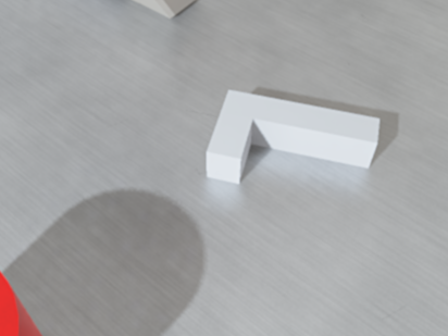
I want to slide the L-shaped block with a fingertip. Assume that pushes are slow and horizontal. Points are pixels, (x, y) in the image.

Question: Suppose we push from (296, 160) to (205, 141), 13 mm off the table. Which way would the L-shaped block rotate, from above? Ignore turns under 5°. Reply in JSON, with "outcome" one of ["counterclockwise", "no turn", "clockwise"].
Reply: {"outcome": "clockwise"}
